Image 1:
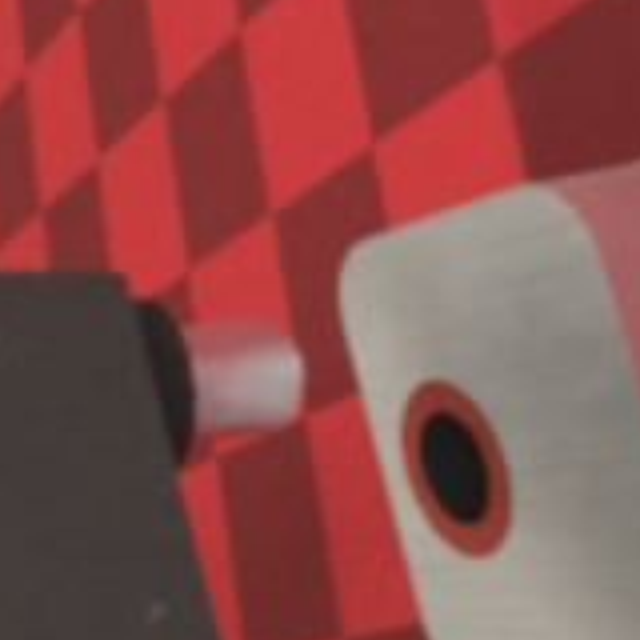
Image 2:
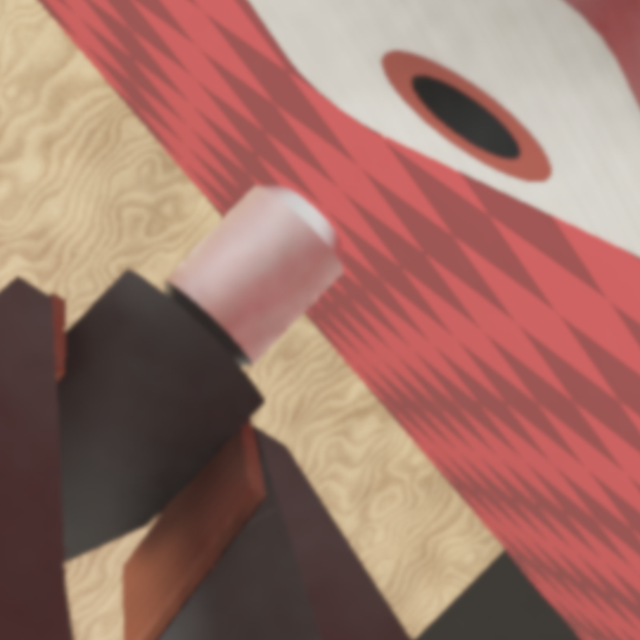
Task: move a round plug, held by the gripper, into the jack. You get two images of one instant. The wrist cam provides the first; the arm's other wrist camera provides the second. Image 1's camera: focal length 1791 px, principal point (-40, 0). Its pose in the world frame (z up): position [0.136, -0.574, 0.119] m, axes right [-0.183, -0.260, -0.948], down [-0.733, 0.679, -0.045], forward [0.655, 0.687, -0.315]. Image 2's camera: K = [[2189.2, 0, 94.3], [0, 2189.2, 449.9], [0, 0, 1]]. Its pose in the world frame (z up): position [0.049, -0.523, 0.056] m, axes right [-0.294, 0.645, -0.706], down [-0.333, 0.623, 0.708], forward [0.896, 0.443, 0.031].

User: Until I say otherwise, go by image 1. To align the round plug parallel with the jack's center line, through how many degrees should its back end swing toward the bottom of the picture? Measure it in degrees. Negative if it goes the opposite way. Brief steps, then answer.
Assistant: Leading end at (282, 374)
10 mm back along its center line: (189, 383)
If it were straight, that would be at (189, 395)
The difference has a component of 11.6 px toward the top of the picture
At about 11.16 px/mm, that's 11.6 / 11.16 = 1.0 mm
Its back end leans asin(1.0 / 10) = 6° that way, so its leading end points toward the bottom of the picture
Final answer: 6

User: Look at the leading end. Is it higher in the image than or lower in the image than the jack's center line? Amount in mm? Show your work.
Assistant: Leading end at (282, 374), jack at (454, 468)
Gap along the axis ≈ 11.0 mm
Pushed straight in, it lands at (380, 352)
Its miss has a component of 129.9 px toward the top of the picture
Scale that way ≈ 11.07 px/mm
Offset = 129.9 / 11.07 = 11.7 mm
Final answer: Higher, 11.7 mm

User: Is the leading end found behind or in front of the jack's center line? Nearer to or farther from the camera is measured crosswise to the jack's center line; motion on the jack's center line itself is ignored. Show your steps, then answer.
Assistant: Image 1: leading end at (282, 374), jack at (454, 468)
Image 2: leading end at (310, 217), jack at (465, 117)
Let g be the gap along the axis, d the offset away from image 1's camera, and s the offset downward in image 1
s ≈ -11.7 mm
In image 1 it looks 12.5 mm out along the axis: 0.84 g + 0.55 d + 0.02 s = 12.5
In image 2 it looks -5.3 mm across the axis (right is positive): 0.61 d + 0.79 s = -5.3
Solving: g = 10.9 mm, d = 6.5 mm
Final answer: Behind

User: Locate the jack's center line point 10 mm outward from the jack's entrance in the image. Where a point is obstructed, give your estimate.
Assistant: (361, 491)

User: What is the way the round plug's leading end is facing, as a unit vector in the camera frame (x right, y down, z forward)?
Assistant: [0.92, 0.00, 0.38]

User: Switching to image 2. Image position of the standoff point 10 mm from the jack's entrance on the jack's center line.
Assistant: (390, 217)

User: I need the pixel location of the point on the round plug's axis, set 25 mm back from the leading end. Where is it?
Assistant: (103, 431)

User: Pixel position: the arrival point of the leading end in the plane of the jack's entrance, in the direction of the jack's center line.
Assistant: (388, 114)
